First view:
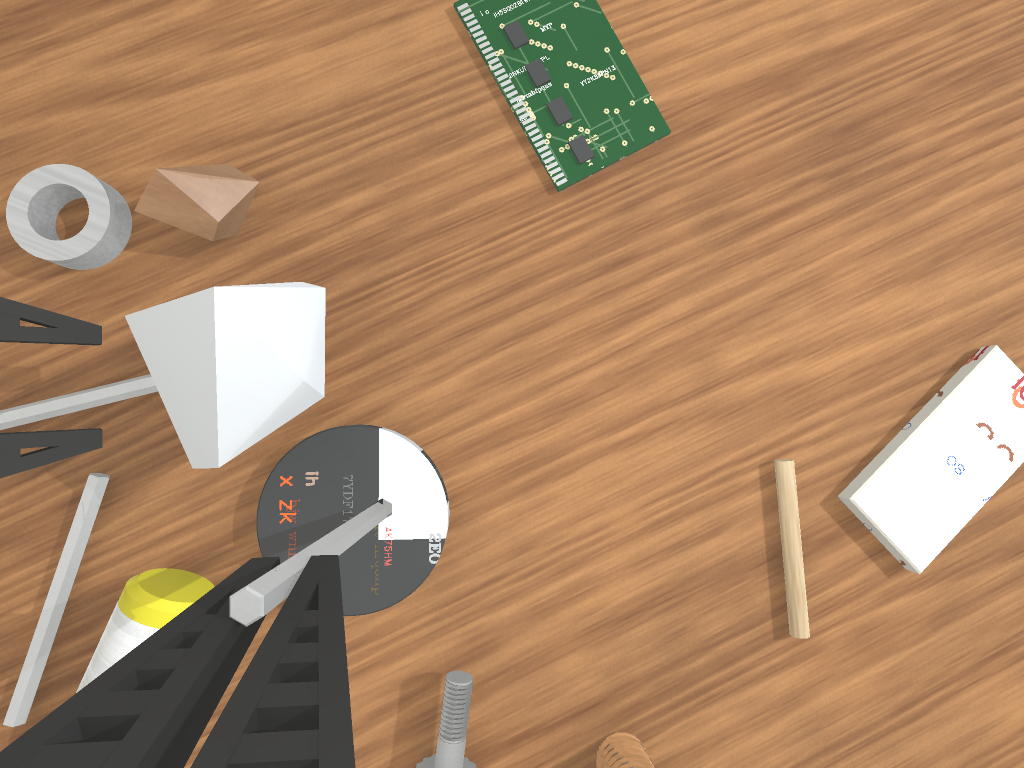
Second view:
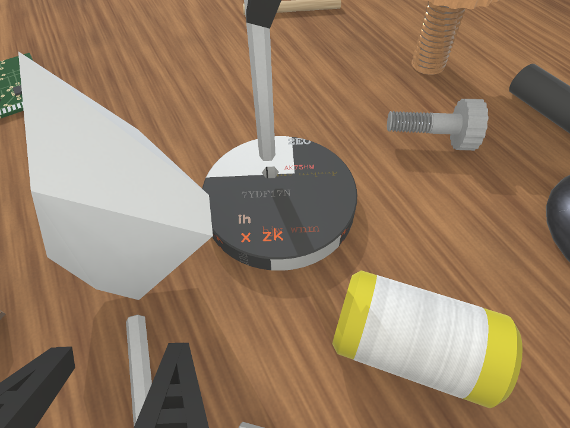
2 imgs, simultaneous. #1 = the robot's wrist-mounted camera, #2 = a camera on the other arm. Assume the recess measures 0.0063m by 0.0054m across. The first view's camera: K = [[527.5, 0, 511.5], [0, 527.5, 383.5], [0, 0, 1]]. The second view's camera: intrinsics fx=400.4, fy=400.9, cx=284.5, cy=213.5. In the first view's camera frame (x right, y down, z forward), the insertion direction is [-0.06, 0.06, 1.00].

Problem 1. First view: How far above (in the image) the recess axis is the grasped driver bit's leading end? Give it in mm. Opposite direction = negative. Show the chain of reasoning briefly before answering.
Tip at [378, 512], recess at [382, 509]
Gap along the axis ≈ 7.9 mm
Pushed straight in, it lands at [383, 507]
Its miss has a component of 2.4 px up in the image
Scale that way ≈ 3.54 px/mm
Offset = 2.4 / 3.54 = 0.7 mm
Final answer: 0.7
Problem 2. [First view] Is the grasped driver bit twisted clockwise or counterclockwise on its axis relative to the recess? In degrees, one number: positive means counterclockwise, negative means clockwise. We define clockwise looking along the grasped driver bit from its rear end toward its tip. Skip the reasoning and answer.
0
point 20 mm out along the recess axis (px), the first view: [367, 523]
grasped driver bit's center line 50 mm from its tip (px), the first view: [305, 564]
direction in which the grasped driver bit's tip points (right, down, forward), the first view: [0.01, 0.06, 1.00]
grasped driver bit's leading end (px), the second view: [267, 156]
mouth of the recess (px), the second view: [270, 172]
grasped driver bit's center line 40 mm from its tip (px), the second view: [260, 55]
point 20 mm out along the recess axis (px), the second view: [267, 130]
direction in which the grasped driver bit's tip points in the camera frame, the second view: [0.01, 0.52, 0.85]
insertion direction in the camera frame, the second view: [0.01, 0.58, 0.82]
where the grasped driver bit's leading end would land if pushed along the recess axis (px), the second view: [268, 171]
